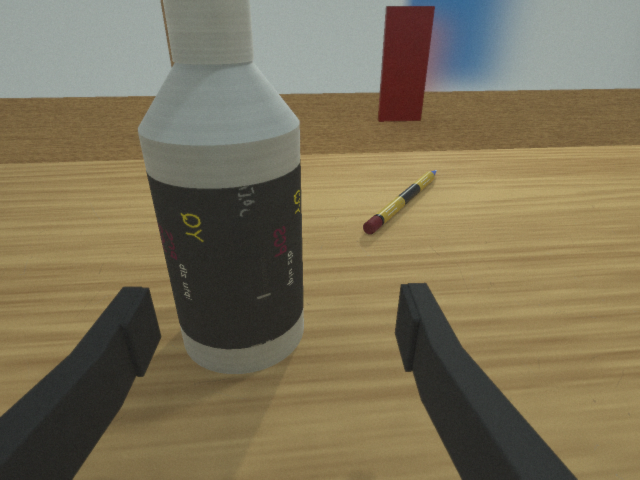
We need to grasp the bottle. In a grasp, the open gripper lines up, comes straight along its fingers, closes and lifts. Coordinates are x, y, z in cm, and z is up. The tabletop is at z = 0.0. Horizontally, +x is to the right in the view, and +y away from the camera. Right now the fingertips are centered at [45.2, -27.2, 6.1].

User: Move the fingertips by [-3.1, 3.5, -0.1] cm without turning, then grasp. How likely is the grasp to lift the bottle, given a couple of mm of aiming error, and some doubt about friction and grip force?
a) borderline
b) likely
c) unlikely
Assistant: c

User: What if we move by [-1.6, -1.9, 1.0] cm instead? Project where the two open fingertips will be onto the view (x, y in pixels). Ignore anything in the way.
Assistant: [57, 332] and [350, 327]

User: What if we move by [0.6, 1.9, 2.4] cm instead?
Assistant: [181, 213] and [413, 211]

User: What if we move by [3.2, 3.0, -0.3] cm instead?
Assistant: [272, 265] and [468, 263]

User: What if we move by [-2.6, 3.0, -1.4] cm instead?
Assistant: [123, 290] and [314, 288]

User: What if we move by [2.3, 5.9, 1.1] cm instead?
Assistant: [257, 200] and [431, 198]

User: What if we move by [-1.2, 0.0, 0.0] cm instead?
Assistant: [115, 312] and [356, 308]
